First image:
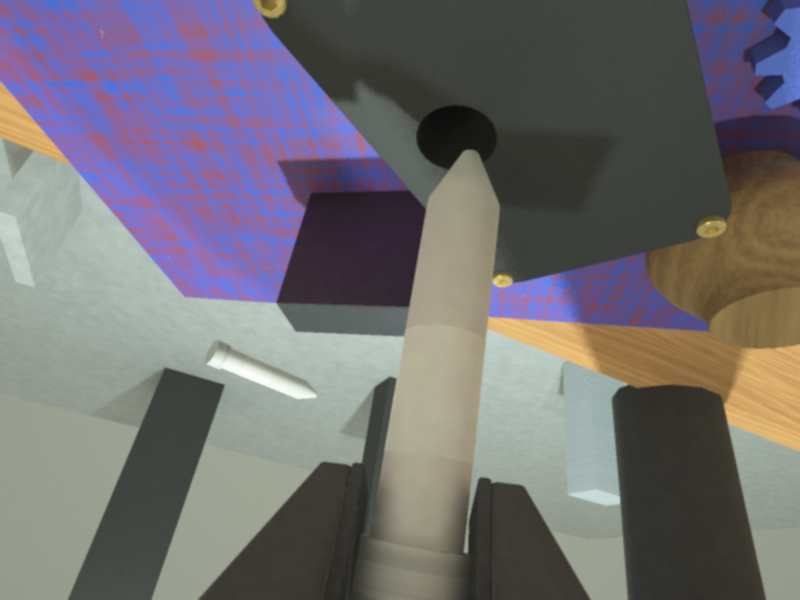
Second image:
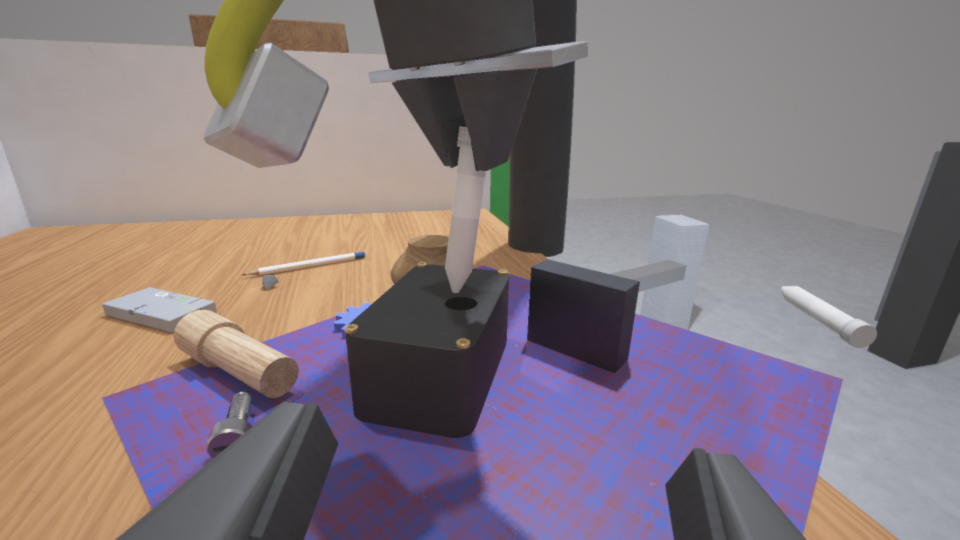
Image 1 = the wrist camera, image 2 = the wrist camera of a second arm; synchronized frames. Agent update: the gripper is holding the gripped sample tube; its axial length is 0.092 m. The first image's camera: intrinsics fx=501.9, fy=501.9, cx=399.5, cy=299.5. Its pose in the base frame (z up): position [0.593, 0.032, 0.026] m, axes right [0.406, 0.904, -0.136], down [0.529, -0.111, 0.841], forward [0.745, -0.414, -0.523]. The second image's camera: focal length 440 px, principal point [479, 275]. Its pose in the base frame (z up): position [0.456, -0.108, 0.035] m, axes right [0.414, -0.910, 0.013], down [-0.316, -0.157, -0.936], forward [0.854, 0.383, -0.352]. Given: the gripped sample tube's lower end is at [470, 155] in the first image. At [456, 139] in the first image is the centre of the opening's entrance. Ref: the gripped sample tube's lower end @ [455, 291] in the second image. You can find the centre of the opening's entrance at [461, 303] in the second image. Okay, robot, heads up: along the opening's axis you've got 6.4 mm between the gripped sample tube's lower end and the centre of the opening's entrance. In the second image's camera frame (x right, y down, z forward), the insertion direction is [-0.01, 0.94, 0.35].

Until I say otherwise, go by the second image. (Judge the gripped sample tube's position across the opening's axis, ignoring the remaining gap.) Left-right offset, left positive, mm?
3.3 mm
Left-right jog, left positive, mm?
-3.3 mm
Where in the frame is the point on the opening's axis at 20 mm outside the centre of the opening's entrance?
[461, 271]
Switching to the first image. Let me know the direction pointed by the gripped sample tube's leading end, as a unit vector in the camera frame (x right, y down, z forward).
[0.17, -0.90, 0.39]
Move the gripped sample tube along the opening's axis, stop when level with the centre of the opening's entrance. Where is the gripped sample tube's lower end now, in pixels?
[472, 136]
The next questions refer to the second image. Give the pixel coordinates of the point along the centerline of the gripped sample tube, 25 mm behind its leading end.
[460, 251]
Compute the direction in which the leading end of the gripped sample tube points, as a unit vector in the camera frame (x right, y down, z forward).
[-0.14, 0.95, 0.28]
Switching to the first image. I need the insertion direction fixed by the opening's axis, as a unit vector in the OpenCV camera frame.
[0.14, -0.84, 0.52]
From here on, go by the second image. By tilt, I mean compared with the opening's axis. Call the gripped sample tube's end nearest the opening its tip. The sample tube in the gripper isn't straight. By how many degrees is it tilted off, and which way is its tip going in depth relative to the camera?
4°, tip toward the camera
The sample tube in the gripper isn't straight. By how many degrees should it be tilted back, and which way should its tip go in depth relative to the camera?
4°, tip away from the camera
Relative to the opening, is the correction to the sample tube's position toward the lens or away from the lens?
Toward the lens
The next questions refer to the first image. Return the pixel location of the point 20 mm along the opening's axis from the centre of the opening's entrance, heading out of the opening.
[449, 201]
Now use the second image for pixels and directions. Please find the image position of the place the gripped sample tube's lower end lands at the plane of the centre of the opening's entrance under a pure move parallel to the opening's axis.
[455, 301]
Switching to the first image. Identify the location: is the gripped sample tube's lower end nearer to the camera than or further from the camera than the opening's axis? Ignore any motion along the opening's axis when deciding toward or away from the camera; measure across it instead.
nearer
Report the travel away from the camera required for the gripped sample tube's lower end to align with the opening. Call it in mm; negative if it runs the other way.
1.2
